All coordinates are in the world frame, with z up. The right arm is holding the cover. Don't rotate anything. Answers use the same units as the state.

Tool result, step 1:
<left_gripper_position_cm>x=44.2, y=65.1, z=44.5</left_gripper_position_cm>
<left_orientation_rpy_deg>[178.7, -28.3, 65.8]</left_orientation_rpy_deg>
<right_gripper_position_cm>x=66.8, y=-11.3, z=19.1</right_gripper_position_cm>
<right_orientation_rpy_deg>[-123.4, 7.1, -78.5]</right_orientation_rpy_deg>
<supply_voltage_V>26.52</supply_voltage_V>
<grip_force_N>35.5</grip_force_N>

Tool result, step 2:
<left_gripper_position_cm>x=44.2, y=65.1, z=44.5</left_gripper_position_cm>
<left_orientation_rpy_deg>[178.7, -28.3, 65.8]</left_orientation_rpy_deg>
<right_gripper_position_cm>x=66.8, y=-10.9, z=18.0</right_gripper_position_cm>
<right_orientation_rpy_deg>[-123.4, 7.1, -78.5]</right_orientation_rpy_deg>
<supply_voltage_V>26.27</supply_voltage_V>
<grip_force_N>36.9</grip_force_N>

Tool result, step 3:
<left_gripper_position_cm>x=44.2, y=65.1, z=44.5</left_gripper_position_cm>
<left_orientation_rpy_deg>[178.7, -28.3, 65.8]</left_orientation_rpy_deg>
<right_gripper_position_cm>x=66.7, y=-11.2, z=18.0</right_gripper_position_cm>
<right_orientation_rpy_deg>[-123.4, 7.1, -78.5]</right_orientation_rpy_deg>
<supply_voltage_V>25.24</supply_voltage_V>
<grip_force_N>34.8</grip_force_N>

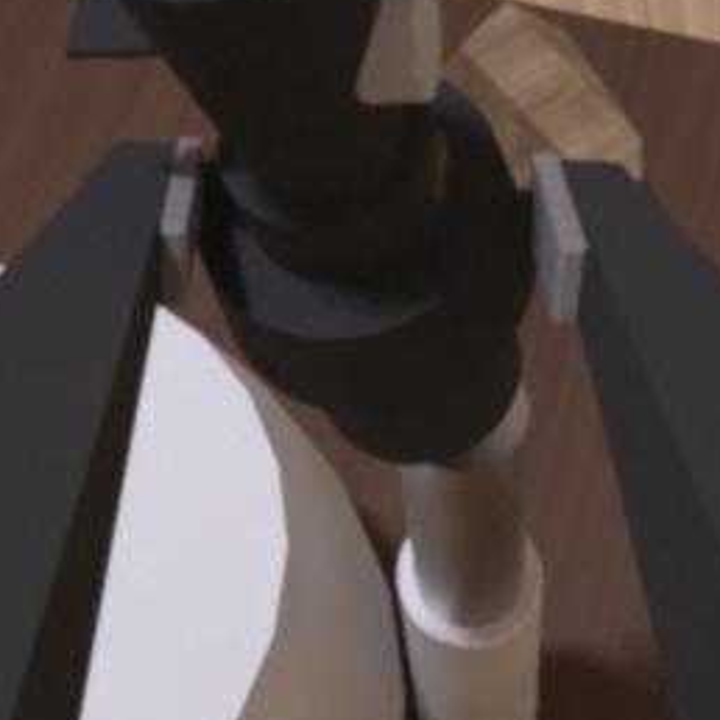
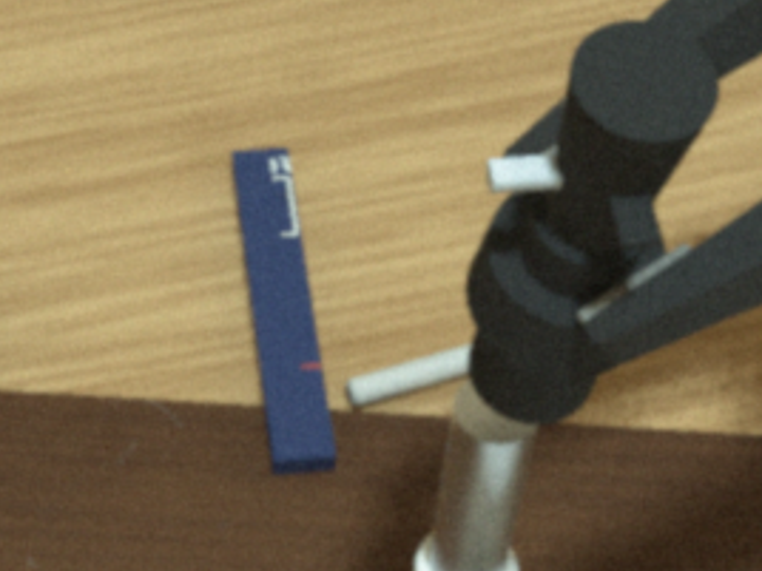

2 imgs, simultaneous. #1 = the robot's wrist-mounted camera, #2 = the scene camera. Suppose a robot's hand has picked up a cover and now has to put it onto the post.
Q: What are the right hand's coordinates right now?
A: x=66.7, y=-11.2, z=18.0
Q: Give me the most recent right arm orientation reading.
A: [-123.4, 7.1, -78.5]
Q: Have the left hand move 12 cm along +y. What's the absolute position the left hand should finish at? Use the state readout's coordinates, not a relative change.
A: x=44.2, y=77.1, z=44.5
